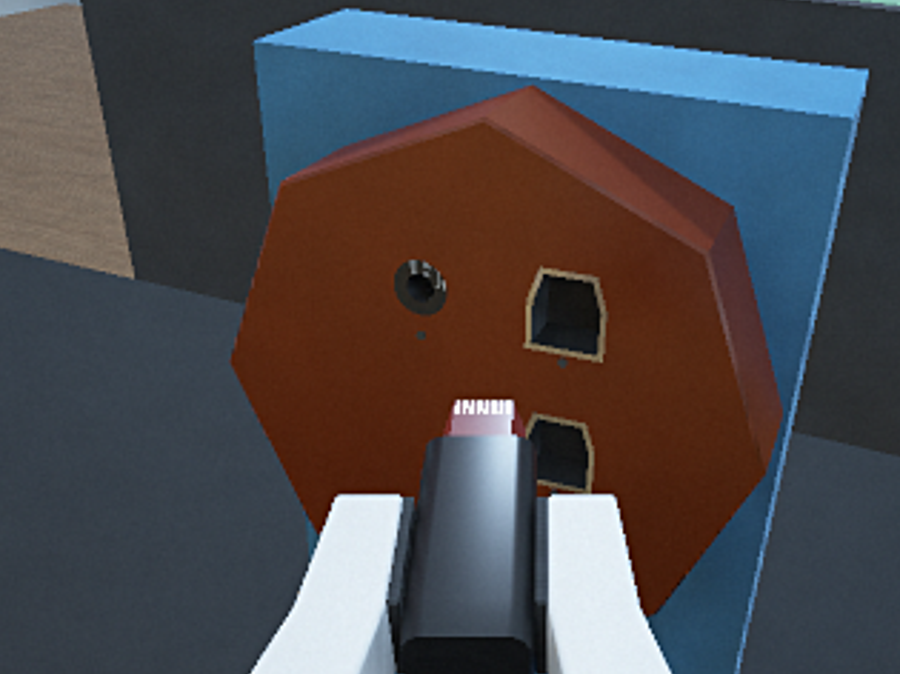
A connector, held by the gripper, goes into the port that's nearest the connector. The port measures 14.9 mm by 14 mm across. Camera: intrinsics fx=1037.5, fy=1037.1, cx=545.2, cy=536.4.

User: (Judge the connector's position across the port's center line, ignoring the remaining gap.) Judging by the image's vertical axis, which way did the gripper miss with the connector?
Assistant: Down
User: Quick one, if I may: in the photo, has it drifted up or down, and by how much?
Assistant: Down, 5.0 mm
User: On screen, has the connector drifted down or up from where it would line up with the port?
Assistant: Down
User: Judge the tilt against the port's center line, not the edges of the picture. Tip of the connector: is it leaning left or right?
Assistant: Left.
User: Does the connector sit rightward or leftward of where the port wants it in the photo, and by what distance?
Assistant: Leftward, 1.4 mm
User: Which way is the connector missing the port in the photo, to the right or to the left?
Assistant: It's missing it to the left.
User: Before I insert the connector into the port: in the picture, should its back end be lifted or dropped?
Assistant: Lifted
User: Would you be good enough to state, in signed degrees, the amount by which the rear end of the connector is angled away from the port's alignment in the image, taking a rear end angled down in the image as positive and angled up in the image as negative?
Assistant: +5.9°
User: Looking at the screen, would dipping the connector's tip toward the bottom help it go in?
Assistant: Yes
